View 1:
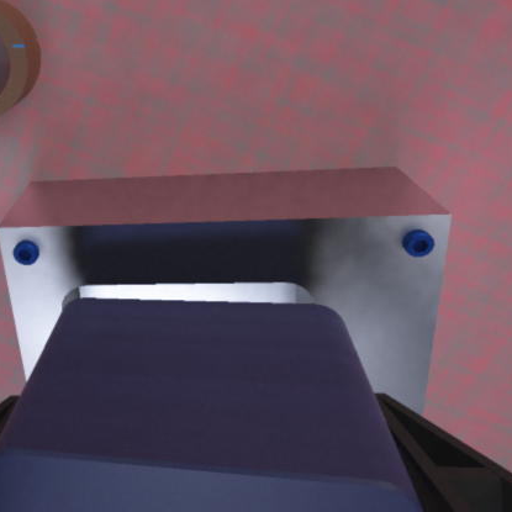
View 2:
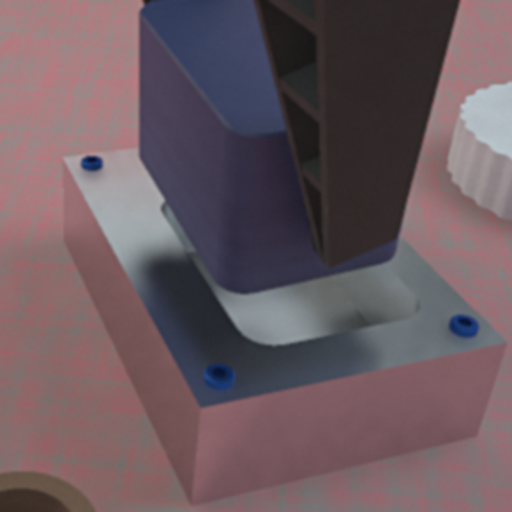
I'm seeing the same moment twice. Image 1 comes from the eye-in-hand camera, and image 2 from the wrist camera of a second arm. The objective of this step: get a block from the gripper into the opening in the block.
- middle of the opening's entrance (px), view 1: (187, 356)
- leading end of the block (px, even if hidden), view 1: (198, 381)
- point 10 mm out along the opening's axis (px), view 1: (188, 394)
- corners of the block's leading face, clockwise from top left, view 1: (60, 297), (344, 305), (336, 464), (79, 443)
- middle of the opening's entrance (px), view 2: (281, 252)
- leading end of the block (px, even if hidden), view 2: (258, 199)
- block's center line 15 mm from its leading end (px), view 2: (264, 133)
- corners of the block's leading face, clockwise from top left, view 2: (134, 148), (282, 120), (404, 259), (227, 300)
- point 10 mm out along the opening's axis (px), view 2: (287, 209)
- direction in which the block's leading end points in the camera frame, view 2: [0.01, 0.79, 0.61]
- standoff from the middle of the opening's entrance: 12.1 mm
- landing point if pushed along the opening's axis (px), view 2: (252, 250)
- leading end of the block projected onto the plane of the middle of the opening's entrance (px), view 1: (196, 335)
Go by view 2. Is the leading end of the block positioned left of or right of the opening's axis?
left
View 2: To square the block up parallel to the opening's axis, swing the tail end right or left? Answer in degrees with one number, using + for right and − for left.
+1
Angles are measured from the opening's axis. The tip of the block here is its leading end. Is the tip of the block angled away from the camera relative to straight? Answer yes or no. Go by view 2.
yes
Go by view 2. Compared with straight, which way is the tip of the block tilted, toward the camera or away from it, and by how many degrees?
Away from the camera, 5°
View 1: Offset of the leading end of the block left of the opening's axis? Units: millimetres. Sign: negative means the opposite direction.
-2.1
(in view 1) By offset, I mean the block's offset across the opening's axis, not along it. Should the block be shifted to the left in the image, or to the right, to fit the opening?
It should be shifted to the left.
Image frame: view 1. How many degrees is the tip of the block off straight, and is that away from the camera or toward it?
3°, away from the camera
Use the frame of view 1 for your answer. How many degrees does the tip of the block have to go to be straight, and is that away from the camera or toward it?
3°, toward the camera
